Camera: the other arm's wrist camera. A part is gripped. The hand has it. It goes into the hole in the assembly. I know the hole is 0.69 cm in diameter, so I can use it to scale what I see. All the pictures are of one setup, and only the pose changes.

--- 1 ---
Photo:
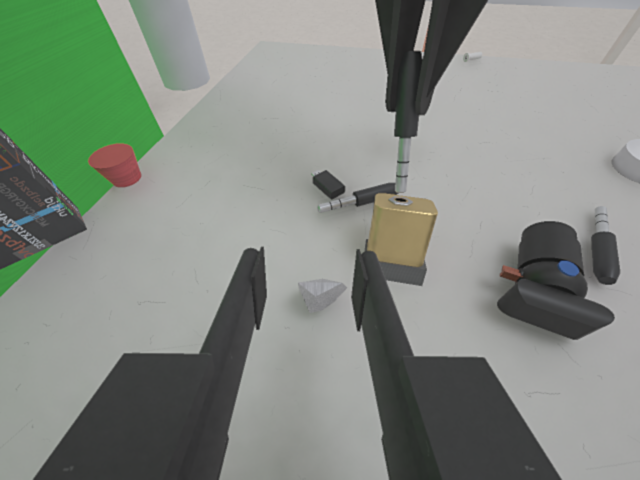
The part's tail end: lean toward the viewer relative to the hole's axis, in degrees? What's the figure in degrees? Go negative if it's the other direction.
-1
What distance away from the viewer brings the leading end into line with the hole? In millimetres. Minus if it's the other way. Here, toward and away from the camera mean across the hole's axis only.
+3.7
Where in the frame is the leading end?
x=400, y=192
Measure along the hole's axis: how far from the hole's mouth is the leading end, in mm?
5.9 mm

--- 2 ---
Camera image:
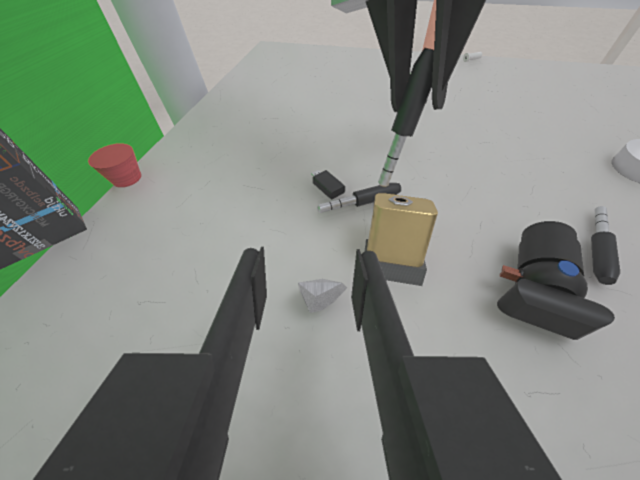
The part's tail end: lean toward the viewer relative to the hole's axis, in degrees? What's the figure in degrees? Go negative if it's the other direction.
+4
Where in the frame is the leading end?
x=382, y=184
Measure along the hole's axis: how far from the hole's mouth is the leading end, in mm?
7.5 mm

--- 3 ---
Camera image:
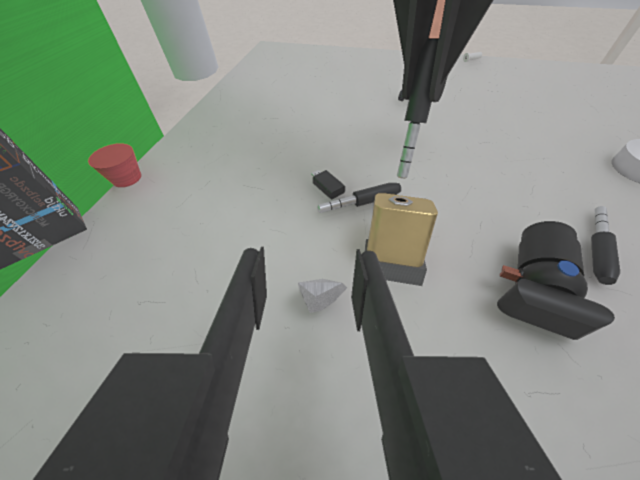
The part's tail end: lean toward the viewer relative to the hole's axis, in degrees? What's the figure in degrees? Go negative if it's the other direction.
-6
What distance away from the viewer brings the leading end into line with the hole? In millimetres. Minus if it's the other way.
-3.2
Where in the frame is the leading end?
x=401, y=177
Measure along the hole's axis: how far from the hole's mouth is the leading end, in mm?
12.1 mm

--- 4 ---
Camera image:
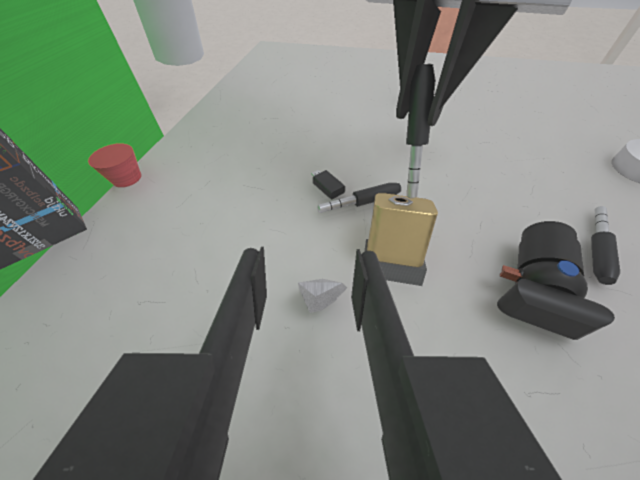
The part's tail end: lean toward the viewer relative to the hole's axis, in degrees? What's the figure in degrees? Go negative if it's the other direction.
-2
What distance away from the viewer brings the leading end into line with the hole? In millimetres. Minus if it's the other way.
-2.9
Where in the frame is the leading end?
x=411, y=197
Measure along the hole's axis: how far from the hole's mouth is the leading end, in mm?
1.6 mm

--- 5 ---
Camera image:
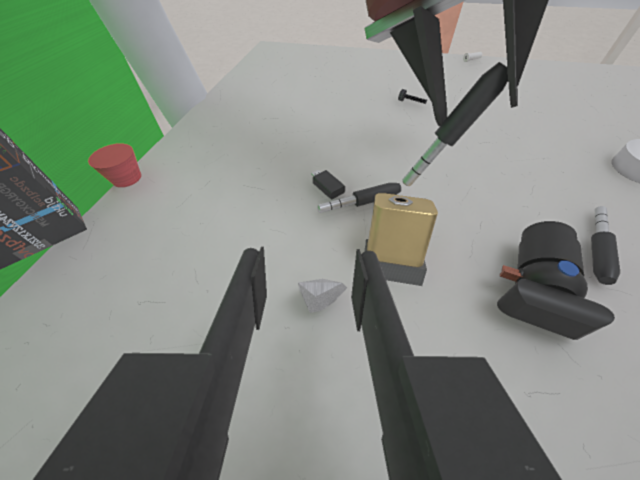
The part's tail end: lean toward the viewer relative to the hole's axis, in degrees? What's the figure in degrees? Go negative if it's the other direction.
+6
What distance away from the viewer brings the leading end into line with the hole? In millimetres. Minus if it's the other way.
-2.5
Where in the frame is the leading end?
x=405, y=183
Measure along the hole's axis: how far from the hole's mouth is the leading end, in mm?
9.2 mm

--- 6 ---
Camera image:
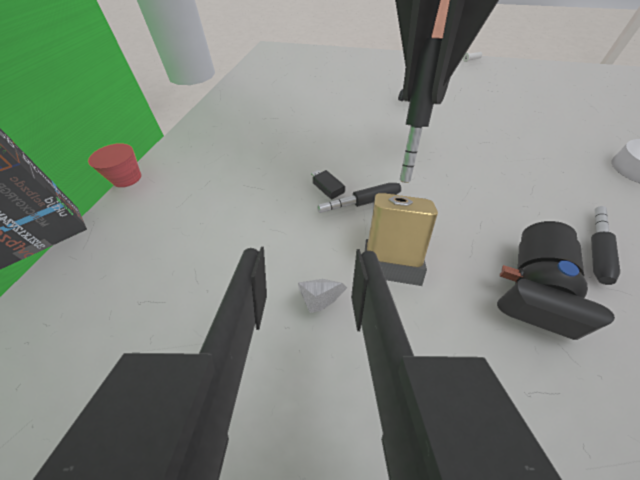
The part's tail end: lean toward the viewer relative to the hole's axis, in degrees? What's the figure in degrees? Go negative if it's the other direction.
0
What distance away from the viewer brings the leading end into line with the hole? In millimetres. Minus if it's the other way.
0.0
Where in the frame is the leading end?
x=404, y=181
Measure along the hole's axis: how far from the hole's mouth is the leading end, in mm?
11.0 mm

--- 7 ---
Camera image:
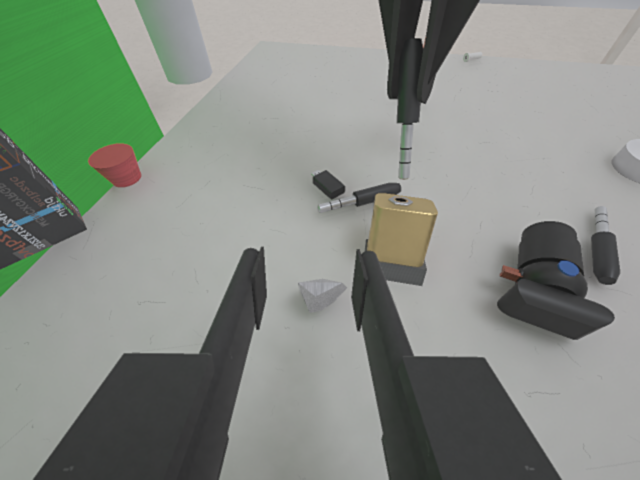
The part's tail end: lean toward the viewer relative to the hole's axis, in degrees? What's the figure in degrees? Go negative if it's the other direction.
-2
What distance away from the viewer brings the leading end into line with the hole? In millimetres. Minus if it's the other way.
-3.0
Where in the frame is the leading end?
x=403, y=178
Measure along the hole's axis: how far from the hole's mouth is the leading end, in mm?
11.7 mm
